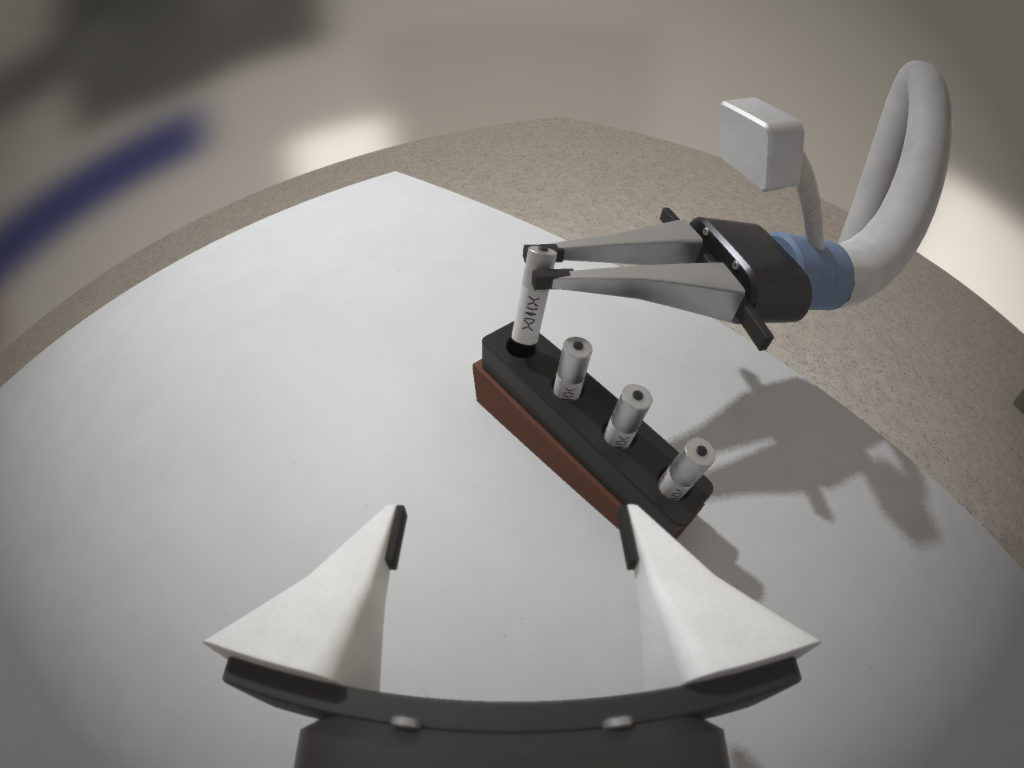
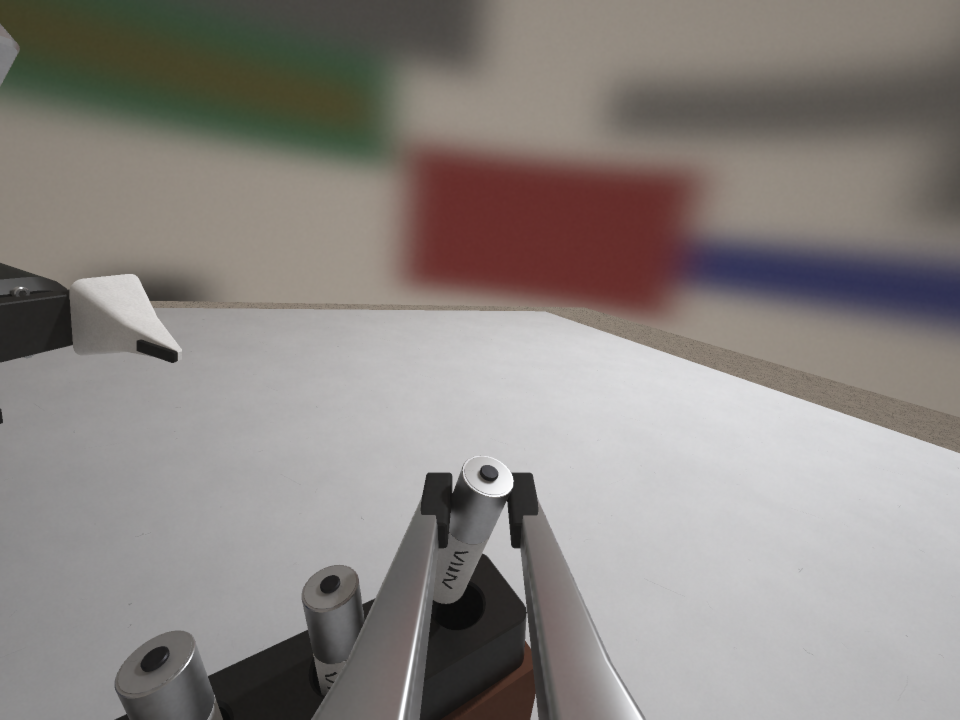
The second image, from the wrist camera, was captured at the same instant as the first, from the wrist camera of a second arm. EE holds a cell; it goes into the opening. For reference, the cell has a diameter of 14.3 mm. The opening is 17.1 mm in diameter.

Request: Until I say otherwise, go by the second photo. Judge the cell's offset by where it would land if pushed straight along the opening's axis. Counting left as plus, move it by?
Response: -4.2 mm
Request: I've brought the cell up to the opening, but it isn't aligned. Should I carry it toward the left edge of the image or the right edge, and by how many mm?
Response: The right edge, 4.2 mm
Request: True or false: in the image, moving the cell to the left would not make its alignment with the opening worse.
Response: False
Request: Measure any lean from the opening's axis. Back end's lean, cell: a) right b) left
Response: a
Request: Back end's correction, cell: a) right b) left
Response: b
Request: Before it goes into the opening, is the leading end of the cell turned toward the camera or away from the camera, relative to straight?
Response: away
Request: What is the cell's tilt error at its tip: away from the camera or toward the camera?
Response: The tip is off by 11° away from the camera.
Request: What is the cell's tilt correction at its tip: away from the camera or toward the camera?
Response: The tip needs 11° toward the camera.
